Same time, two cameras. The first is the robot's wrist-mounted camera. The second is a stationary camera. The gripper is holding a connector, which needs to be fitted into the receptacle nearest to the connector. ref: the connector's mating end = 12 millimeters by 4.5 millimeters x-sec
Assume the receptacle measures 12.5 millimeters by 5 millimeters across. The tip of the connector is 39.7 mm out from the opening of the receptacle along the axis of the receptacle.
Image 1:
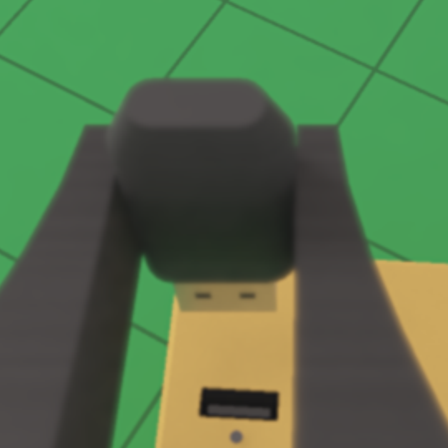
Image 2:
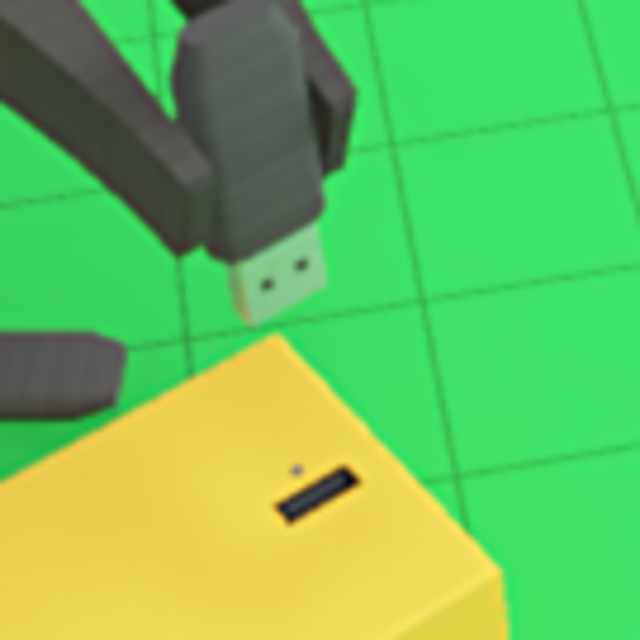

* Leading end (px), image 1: (229, 295)
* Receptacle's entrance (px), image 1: (239, 404)
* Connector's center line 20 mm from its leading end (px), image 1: (217, 227)
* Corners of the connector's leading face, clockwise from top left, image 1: (181, 279), (277, 279), (277, 312), (180, 312)
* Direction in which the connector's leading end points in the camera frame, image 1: [0.00, 0.45, 0.89]
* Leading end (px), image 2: (280, 298)
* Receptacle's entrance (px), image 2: (317, 494)
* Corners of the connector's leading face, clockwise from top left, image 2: (232, 312), (308, 268), (328, 285), (252, 329)
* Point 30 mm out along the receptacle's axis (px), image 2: (290, 348)
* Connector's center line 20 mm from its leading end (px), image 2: (257, 181)
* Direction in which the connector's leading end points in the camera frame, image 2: [0.05, 0.74, 0.67]
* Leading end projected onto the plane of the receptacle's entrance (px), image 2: (317, 495)
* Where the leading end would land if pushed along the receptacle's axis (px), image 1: (239, 403)
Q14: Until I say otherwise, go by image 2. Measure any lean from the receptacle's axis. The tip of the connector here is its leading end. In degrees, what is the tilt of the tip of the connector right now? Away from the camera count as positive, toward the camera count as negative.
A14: -3.4°
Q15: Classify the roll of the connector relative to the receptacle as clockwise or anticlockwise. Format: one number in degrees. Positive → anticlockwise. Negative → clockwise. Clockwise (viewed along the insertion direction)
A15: +3.0
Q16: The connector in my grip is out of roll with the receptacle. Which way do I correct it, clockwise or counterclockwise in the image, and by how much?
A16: Clockwise, by 3.0°.
